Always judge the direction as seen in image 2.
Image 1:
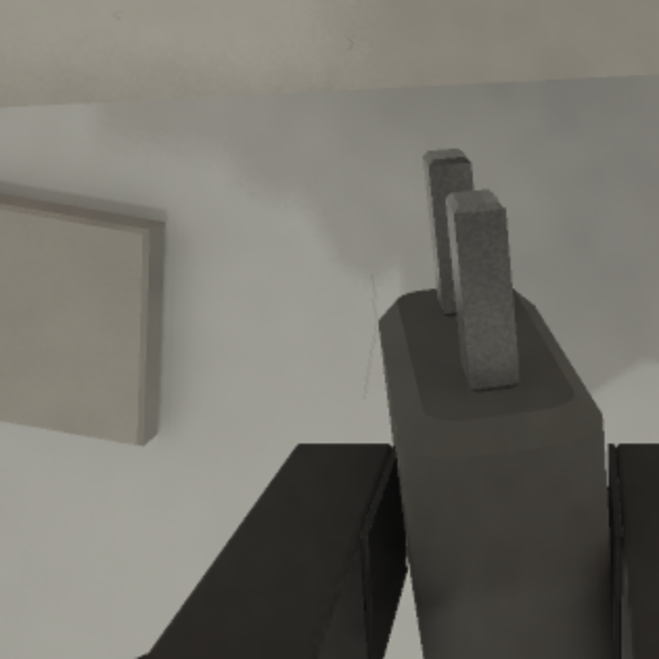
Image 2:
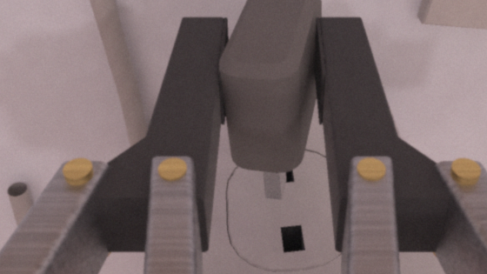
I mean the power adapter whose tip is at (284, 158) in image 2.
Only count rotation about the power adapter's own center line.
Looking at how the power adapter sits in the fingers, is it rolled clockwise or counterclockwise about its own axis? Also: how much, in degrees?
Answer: clockwise, 11°
